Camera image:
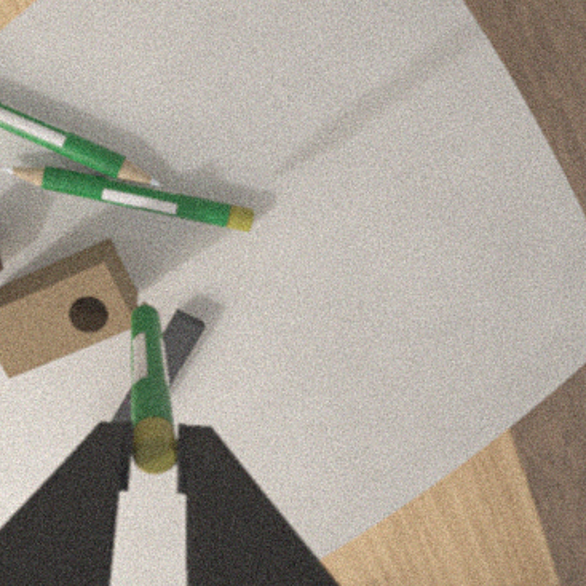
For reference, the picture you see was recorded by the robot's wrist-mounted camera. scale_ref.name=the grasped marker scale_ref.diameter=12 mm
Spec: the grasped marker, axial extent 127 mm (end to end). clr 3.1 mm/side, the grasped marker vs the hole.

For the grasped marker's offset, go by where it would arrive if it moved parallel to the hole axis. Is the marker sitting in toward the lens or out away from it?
in
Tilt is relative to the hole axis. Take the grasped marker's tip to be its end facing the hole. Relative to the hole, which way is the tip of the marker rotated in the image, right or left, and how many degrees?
Left, 2 degrees
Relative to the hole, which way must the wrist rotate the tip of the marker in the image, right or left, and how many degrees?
Right, 2 degrees
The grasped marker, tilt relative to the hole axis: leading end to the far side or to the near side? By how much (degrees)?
Far side, 1 deg
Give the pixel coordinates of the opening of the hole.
[88, 314]
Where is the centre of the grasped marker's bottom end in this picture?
[144, 301]
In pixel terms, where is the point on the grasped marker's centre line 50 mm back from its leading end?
[147, 345]
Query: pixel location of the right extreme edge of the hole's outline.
[108, 317]
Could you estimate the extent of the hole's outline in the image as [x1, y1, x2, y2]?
[68, 296, 108, 333]
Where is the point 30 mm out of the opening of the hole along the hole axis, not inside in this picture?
[82, 340]
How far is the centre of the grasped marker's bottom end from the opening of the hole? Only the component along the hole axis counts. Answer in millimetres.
7.2 mm
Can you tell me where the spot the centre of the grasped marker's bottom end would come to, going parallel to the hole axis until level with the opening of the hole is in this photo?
[144, 295]
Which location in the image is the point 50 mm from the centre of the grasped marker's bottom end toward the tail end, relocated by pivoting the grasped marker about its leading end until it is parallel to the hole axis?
[142, 346]
